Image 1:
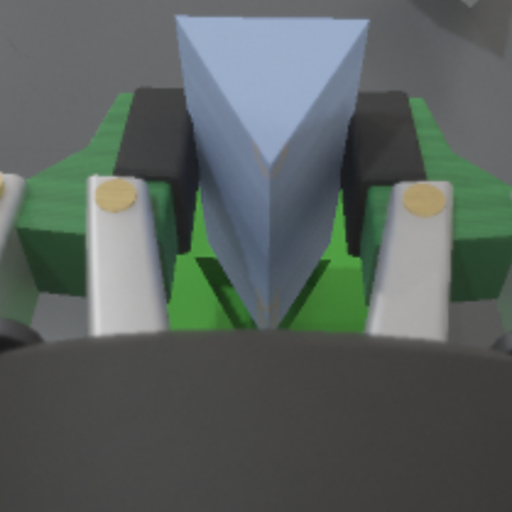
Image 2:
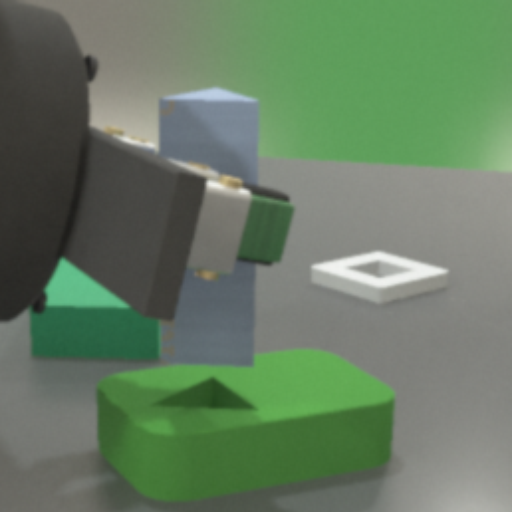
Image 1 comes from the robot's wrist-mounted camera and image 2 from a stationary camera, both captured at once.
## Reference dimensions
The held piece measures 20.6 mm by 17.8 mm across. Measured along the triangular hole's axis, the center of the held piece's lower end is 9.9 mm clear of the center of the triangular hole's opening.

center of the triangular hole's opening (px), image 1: (261, 295)
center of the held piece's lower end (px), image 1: (268, 275)
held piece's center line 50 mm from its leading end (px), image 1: (271, 101)
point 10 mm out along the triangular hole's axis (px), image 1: (261, 275)
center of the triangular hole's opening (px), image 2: (206, 397)
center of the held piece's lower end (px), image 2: (209, 357)
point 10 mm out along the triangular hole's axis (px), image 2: (207, 355)
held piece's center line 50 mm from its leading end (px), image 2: (211, 129)
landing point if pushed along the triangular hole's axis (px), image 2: (209, 398)
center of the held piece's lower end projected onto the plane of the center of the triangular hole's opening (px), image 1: (268, 295)
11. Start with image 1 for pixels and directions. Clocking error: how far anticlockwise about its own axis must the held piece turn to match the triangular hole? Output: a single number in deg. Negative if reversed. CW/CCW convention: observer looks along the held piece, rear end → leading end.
0.0
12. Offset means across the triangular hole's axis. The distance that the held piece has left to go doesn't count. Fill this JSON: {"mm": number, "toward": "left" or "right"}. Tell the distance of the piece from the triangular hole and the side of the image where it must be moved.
{"mm": 1.1, "toward": "left"}
